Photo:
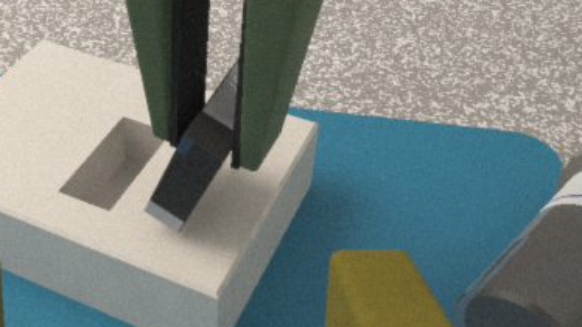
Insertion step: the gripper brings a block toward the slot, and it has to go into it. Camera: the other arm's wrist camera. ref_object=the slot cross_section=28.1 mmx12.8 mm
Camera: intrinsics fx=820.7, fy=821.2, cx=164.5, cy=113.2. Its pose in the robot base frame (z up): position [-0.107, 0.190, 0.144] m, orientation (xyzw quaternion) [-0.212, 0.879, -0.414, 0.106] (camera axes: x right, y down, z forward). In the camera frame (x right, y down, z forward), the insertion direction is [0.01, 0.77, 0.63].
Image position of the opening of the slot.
(116, 160)
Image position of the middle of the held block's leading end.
(187, 182)
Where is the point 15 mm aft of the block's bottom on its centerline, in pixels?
(209, 143)
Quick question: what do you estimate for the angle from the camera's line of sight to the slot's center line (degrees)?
47
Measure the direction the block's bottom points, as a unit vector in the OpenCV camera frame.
[-0.27, 0.57, 0.78]
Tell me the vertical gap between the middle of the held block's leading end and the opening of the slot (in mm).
4
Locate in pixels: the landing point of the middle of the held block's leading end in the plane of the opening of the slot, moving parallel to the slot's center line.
(187, 196)
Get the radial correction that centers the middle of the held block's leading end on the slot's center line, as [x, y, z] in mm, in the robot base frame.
[18.9, -3.0, 0.0]
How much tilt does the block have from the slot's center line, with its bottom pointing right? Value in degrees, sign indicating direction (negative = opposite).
-16
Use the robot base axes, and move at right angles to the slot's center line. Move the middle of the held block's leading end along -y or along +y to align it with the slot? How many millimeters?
3 mm -y
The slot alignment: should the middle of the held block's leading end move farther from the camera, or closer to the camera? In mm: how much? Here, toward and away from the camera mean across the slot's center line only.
12 mm farther
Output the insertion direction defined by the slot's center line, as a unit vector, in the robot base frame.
[0.00, 0.00, -1.00]
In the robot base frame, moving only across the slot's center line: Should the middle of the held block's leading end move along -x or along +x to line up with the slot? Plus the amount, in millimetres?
19 mm +x
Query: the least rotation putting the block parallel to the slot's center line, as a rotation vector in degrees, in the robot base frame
[5, 21, 0]
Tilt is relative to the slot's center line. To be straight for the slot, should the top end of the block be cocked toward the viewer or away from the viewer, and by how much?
Away from the viewer, 15°
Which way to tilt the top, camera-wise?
Away from the camera.
